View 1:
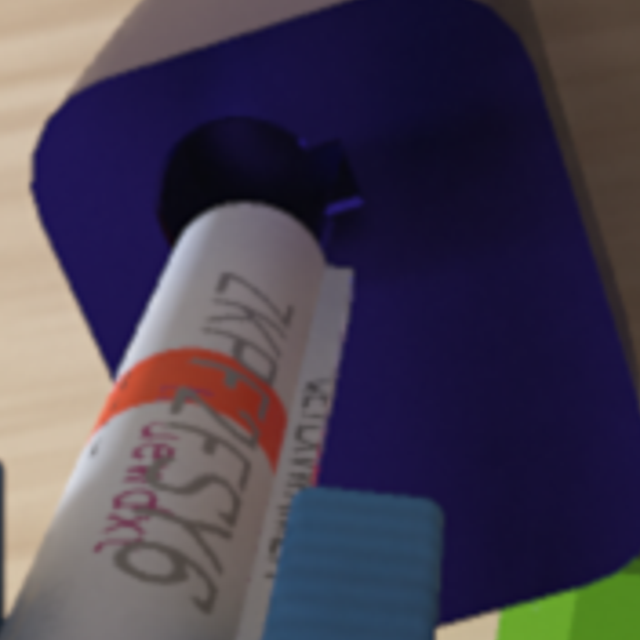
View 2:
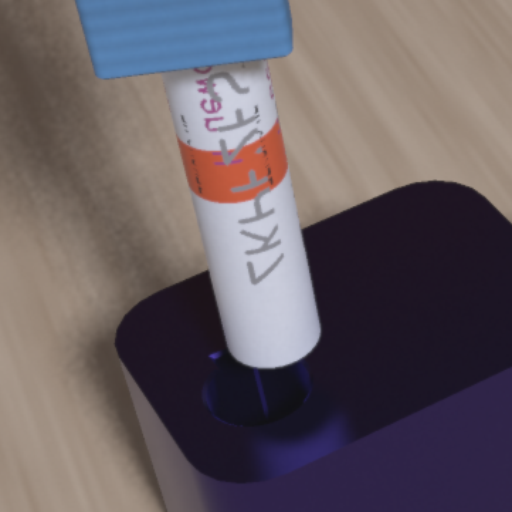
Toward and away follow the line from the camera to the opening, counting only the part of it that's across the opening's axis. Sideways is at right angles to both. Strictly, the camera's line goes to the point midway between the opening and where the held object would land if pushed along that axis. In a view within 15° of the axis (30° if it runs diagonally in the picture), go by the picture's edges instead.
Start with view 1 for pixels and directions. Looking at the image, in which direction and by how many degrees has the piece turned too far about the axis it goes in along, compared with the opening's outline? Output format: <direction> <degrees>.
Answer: clockwise 24.7

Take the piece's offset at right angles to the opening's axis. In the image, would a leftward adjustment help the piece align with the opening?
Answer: Yes

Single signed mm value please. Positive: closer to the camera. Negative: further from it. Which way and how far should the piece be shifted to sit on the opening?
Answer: 3.1

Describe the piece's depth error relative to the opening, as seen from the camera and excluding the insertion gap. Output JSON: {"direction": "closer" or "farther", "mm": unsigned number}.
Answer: {"direction": "farther", "mm": 3.1}

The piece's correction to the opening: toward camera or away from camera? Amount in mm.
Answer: Toward camera, 3.1 mm.
